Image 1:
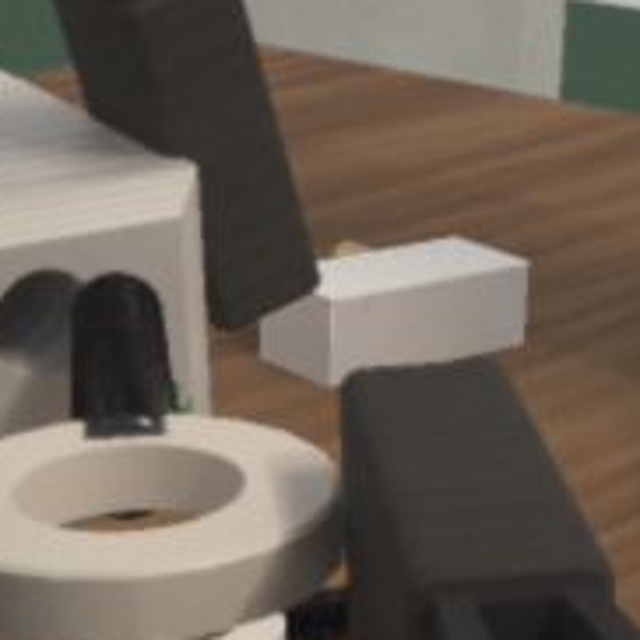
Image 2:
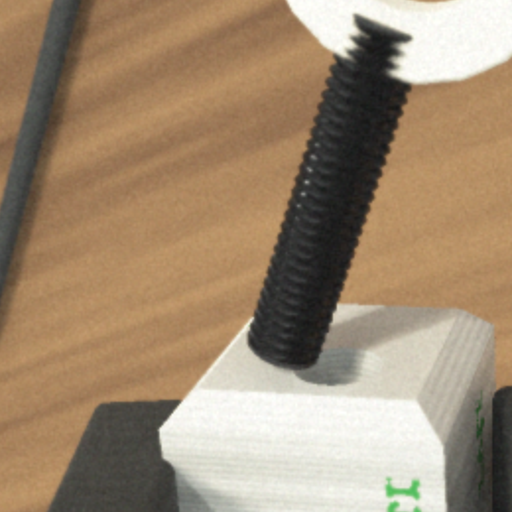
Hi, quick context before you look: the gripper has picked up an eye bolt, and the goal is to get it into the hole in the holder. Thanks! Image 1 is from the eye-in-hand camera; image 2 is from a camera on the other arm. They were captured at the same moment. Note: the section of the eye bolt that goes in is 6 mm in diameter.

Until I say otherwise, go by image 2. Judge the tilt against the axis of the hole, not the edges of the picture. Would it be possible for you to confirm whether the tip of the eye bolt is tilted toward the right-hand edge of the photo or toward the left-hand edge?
It is tilted toward the left-hand edge.

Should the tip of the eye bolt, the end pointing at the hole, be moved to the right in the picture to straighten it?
Yes

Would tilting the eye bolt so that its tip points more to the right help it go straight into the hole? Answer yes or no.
yes

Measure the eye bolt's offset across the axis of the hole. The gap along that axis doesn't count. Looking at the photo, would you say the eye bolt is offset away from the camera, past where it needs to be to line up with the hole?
Yes

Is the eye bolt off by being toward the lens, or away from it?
Away from the lens, 1 mm.

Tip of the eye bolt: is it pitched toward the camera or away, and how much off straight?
Away, 7°

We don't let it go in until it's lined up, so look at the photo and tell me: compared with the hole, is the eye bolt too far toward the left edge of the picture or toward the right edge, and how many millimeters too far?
Toward the left edge, 4 mm

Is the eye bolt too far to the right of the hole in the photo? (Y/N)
N
